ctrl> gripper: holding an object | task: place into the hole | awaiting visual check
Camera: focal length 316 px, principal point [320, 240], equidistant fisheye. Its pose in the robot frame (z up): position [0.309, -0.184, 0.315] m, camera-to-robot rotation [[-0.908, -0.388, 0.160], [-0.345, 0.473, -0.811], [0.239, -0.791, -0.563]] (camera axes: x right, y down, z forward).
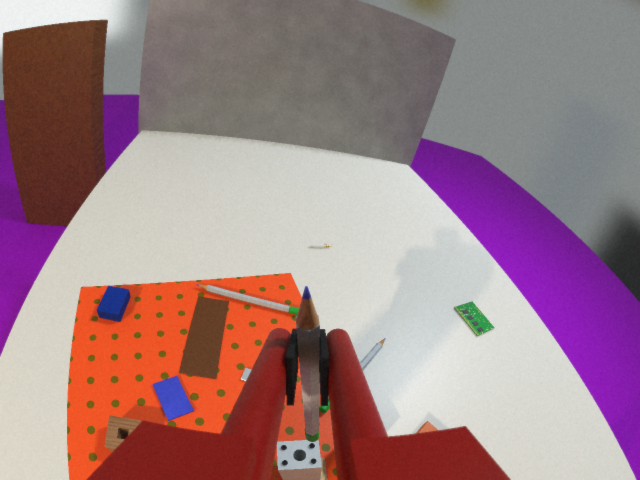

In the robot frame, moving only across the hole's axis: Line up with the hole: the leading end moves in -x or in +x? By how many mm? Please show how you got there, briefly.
Move right ≈ -9.5 mm, along [-0.91, -0.35, 0.22]
Move down in the image ≈ 5.3 mm, along [-0.36, 0.93, -0.02]
x: -9.5 × -0.91 + 5.3 × -0.36 = 6.7 mm
Final answer: +x, 6.7 mm
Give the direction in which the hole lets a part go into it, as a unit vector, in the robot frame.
[-0.20, -0.10, -0.98]
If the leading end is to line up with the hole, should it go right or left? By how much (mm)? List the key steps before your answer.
Leading end at [312, 436], hole at [299, 455]
Gap along the axis ≈ 34.8 mm
Pushed straight in, it lands at [312, 449]
Its miss has a component of 12.7 px right
Scale that way ≈ 1.33 px/mm
Offset = 12.7 / 1.33 = 9.5 mm
Final answer: Left, 9.5 mm
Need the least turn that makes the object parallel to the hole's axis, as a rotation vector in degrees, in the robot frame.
[0, -1, 0]
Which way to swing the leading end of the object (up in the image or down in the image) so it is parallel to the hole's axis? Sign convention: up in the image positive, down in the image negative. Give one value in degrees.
1
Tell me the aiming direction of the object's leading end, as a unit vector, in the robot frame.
[-0.21, -0.09, -0.97]
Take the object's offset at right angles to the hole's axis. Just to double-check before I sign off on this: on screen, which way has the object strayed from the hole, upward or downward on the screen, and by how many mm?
Upward, 5.3 mm
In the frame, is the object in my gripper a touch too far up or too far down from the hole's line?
up
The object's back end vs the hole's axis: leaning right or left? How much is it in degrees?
Left, 1°
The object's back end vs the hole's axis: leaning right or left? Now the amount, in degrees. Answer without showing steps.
Left, 1°
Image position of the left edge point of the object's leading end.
[306, 436]
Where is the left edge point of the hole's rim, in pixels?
[293, 454]
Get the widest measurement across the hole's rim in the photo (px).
13 px
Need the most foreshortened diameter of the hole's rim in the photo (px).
12 px
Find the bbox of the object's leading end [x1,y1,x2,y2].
[306, 431, 317, 441]
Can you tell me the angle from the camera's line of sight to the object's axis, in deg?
18°
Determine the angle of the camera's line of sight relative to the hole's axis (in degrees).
14°
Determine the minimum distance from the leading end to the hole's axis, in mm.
10.9 mm
